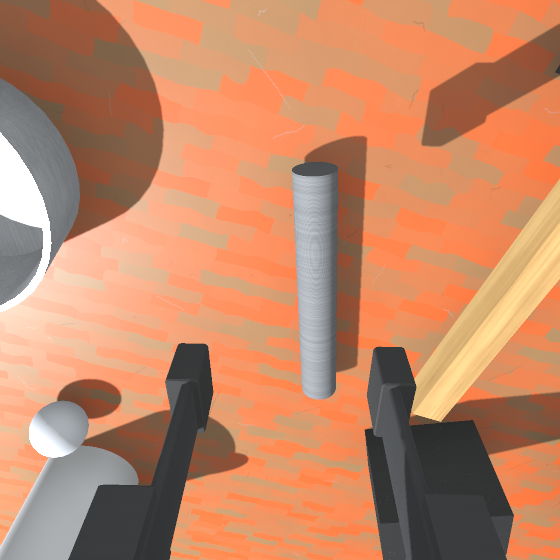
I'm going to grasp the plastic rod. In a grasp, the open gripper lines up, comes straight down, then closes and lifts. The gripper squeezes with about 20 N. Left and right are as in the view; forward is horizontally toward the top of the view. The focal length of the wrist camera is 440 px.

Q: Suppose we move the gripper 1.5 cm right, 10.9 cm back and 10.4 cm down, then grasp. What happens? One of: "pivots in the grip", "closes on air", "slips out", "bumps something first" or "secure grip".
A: secure grip
